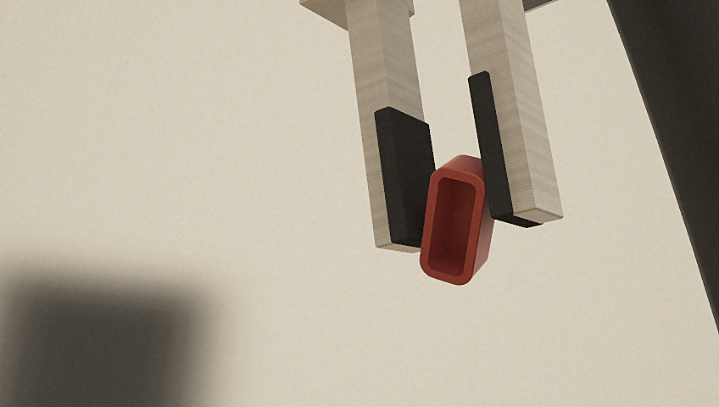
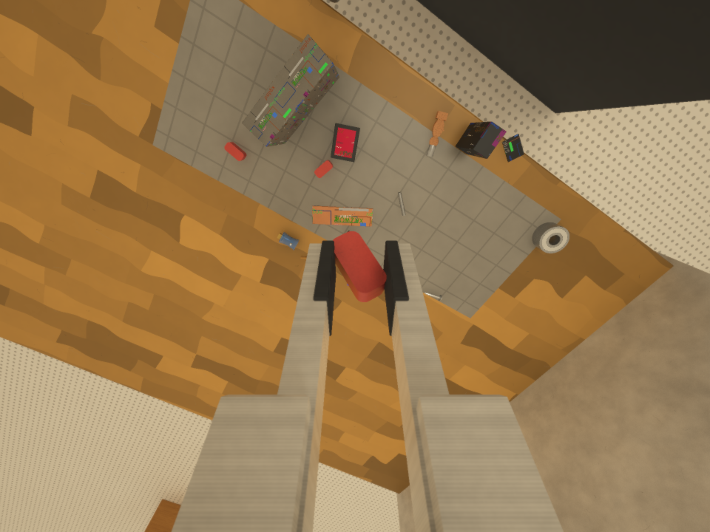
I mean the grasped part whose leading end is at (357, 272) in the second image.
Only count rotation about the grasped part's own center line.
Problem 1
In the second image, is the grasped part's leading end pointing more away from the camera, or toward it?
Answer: Away
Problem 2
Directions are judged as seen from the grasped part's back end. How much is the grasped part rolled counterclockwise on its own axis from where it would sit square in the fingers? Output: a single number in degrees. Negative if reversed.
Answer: 29
